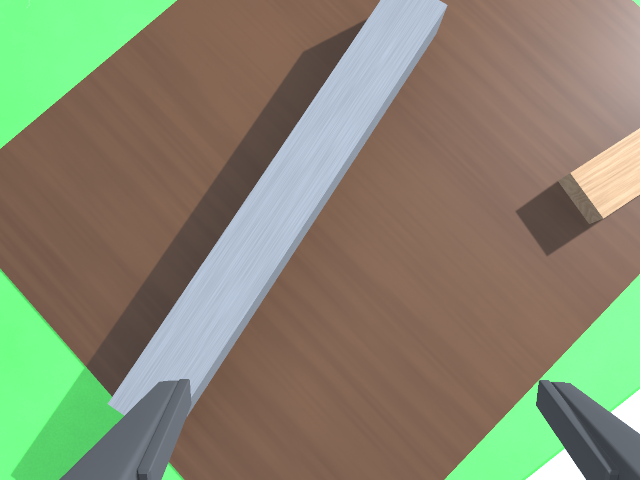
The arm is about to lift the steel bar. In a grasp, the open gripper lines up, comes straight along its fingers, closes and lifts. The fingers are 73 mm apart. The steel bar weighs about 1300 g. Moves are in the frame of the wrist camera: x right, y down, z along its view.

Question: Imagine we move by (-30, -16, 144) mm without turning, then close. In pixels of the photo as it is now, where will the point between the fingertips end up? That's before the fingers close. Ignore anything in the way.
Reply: (275, 273)

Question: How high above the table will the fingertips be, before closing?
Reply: 9 mm

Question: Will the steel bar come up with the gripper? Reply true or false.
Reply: false

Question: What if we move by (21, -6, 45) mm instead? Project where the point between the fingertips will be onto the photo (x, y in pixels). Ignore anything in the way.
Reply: (424, 331)
